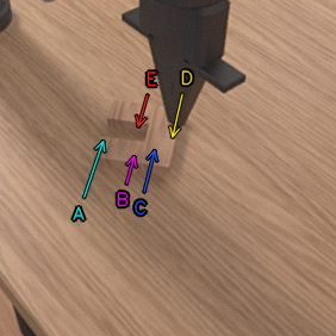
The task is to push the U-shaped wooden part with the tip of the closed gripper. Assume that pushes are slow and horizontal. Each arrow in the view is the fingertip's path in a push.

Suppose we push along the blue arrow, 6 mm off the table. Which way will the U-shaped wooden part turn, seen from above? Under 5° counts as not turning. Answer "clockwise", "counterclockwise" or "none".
counterclockwise

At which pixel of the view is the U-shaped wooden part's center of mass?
[143, 136]

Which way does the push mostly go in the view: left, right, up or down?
up

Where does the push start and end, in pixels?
From [144, 192] to [154, 150]
